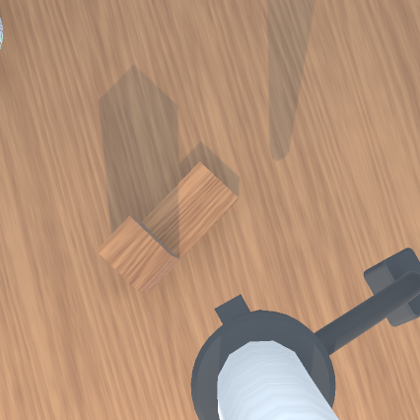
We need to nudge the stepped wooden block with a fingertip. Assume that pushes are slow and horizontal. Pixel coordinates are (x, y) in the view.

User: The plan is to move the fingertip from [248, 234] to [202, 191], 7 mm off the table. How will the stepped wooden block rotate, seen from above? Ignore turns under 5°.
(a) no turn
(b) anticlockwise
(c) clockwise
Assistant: b
